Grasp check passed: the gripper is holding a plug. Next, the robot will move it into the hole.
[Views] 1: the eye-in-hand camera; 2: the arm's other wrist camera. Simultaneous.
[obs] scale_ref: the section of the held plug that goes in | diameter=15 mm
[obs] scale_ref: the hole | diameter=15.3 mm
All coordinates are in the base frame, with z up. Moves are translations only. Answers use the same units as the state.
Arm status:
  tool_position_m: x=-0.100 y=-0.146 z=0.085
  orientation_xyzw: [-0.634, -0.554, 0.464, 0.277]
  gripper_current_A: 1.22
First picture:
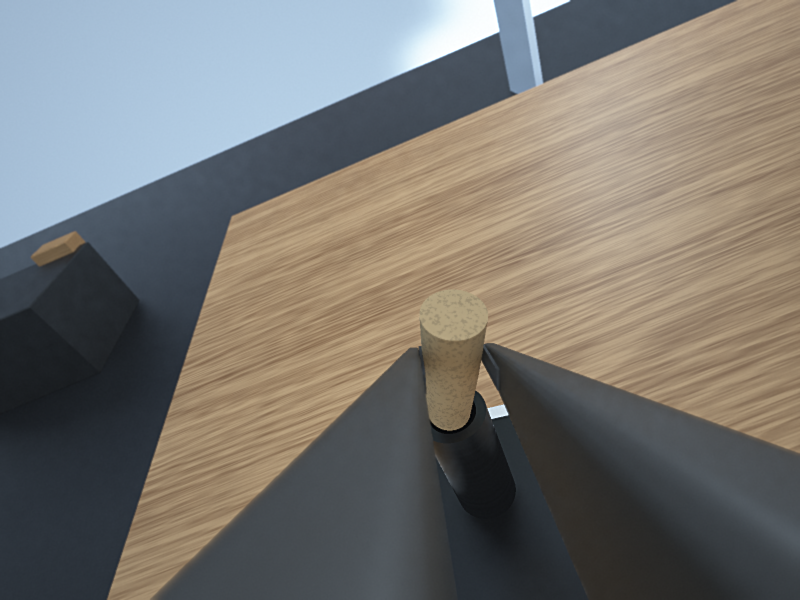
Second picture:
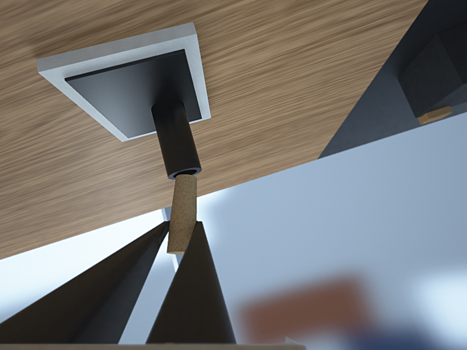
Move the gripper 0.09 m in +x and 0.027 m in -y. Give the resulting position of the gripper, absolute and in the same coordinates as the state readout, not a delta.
x=-0.010 y=-0.173 z=0.085
